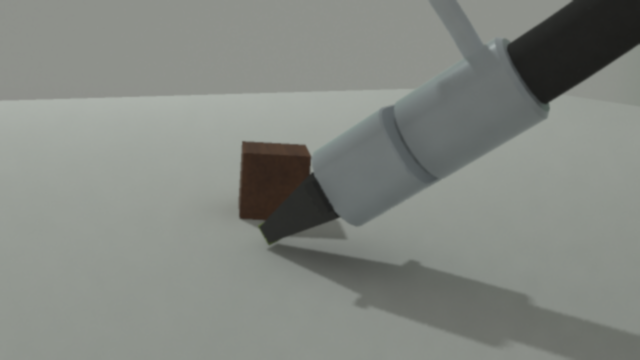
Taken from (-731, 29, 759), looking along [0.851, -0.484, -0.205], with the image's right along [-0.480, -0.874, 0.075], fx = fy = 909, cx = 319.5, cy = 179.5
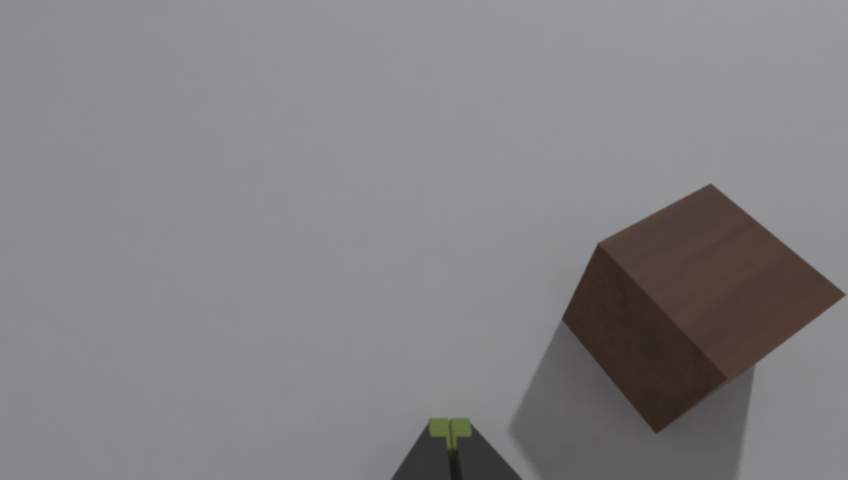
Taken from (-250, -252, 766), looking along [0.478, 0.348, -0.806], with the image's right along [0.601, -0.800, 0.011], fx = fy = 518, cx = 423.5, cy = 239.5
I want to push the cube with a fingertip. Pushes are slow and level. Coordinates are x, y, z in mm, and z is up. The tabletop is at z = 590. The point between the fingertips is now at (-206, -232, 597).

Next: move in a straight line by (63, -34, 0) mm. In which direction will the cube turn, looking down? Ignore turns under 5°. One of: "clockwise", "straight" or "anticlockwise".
straight
